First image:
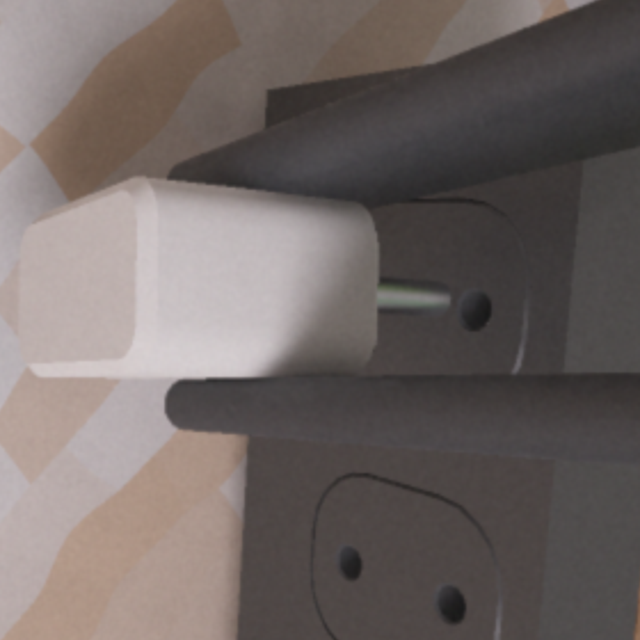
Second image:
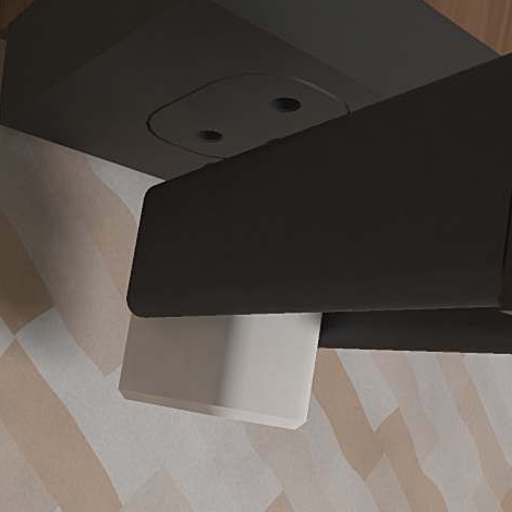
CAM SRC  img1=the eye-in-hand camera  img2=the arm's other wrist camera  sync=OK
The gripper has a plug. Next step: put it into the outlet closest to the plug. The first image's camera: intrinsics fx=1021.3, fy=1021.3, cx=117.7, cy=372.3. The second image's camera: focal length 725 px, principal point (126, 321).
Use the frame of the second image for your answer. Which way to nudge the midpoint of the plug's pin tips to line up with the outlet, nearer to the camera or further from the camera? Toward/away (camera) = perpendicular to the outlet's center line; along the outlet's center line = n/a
further
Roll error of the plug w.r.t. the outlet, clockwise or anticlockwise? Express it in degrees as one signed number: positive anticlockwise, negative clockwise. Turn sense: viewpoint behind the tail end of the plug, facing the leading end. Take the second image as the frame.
+8
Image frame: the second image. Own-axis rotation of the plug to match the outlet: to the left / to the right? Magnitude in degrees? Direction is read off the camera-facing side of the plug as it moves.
8 degrees right
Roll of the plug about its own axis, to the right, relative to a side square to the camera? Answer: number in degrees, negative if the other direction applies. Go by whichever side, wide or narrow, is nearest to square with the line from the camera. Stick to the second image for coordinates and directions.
+33
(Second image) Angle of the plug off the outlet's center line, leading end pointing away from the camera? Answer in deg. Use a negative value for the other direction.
-2
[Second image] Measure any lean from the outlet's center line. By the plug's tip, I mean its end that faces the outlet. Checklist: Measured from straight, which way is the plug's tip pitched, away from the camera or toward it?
The tip is pitched 2° toward the camera.
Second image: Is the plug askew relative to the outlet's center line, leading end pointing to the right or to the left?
right
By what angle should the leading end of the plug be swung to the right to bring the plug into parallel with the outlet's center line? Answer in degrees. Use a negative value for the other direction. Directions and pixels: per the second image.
-5
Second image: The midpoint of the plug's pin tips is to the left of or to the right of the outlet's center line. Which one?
right
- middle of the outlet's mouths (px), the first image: (417, 304)
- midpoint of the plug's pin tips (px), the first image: (388, 304)
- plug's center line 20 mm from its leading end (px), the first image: (262, 297)
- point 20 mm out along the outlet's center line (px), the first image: (305, 304)
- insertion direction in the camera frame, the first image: [0.85, -0.04, 0.52]
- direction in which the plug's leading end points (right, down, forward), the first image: [0.89, 0.02, 0.45]
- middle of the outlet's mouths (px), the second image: (243, 121)
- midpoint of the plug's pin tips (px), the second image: (245, 154)
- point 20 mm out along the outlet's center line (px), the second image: (236, 230)
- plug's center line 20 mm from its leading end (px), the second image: (227, 265)
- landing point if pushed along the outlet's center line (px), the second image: (247, 120)
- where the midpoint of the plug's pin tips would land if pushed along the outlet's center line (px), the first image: (422, 304)
